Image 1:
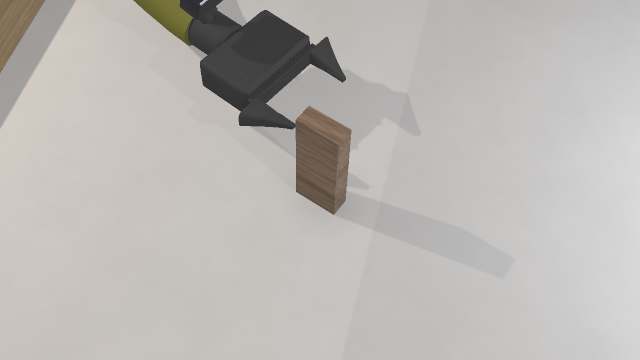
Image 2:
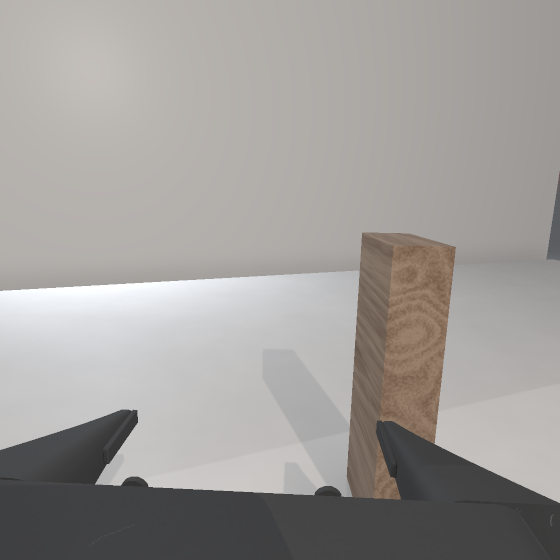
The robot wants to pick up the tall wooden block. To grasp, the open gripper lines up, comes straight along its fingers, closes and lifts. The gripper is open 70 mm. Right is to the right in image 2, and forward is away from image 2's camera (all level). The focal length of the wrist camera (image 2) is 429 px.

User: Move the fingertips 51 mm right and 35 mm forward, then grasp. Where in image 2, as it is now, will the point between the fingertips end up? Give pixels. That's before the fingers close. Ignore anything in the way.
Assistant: (396, 374)

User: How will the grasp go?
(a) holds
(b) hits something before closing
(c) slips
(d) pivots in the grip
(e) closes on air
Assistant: a

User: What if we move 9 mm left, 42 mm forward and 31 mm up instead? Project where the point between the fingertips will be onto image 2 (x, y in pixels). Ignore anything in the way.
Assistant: (239, 285)

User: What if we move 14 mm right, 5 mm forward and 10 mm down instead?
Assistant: (301, 443)

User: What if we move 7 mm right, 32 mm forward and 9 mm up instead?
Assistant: (281, 352)

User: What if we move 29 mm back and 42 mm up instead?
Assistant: (251, 309)
